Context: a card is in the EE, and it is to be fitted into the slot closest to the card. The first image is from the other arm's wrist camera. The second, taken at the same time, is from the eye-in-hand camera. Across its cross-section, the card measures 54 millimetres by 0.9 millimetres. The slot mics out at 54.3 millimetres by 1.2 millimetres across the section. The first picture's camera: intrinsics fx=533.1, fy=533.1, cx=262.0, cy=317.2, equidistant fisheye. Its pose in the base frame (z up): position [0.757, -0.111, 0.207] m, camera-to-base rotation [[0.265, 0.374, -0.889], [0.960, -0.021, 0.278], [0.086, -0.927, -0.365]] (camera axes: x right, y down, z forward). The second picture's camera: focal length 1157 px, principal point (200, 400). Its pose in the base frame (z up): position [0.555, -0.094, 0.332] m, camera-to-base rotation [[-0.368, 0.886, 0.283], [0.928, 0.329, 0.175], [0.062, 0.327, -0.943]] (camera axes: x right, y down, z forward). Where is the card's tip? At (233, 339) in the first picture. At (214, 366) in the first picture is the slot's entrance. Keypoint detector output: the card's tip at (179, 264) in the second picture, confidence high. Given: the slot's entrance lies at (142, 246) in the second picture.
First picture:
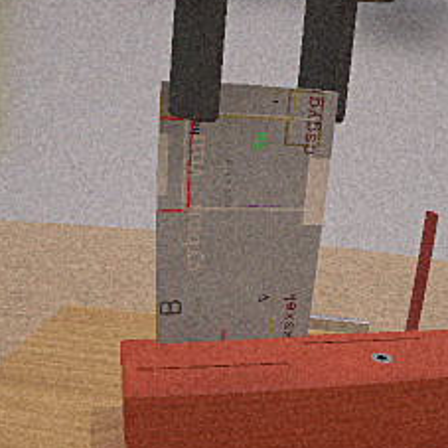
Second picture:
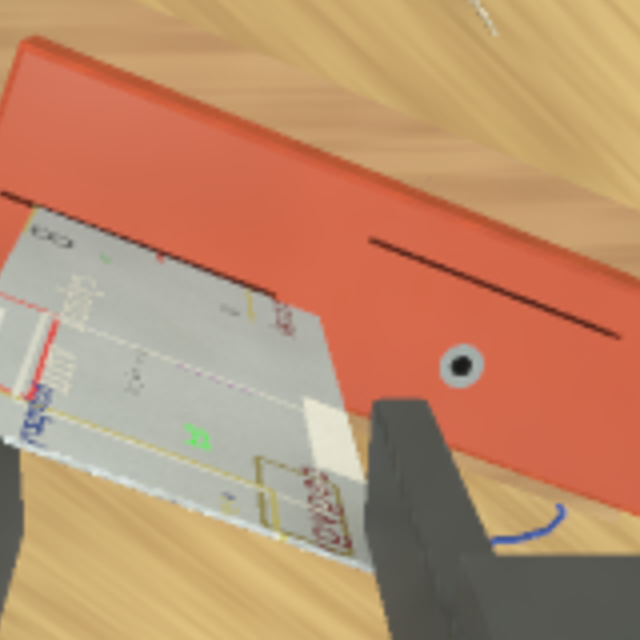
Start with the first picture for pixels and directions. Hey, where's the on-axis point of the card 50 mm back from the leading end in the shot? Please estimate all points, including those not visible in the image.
(243, 200)
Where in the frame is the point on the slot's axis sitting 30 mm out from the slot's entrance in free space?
(219, 285)
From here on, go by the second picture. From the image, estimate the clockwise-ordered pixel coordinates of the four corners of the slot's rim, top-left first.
(7, 192), (273, 291), (270, 297), (5, 198)
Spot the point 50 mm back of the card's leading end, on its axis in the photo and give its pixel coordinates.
(173, 371)
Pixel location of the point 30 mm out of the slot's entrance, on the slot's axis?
(144, 284)
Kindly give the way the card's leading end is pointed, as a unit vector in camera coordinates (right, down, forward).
[0.00, -0.40, 0.92]
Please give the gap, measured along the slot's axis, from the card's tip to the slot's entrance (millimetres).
10 mm
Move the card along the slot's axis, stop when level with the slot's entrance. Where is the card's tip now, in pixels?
(176, 253)
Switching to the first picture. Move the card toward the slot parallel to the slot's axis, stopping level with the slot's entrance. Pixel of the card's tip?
(232, 364)
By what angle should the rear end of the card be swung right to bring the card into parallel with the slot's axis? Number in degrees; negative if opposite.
0
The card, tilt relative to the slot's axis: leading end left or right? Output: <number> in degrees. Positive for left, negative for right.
0
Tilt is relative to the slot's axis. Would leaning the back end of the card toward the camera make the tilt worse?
Yes
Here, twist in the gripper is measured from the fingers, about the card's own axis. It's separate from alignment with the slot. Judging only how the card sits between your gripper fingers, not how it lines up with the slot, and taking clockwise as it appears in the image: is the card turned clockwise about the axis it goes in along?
Yes
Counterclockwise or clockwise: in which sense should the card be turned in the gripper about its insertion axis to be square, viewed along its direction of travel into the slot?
Counterclockwise
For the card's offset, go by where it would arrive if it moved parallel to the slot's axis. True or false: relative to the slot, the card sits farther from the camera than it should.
True
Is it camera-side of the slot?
No.
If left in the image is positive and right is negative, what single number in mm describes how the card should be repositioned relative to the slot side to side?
+6 mm
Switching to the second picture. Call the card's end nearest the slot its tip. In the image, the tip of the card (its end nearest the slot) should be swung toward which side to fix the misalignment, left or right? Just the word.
left
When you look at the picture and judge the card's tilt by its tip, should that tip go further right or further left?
The tip should go further left.
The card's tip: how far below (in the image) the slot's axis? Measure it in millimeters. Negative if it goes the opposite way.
1
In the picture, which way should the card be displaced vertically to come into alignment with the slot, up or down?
Up
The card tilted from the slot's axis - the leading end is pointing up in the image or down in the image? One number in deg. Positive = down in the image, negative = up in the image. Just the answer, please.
-5
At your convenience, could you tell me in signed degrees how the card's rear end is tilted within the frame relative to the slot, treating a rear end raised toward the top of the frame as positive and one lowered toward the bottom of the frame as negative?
-5°
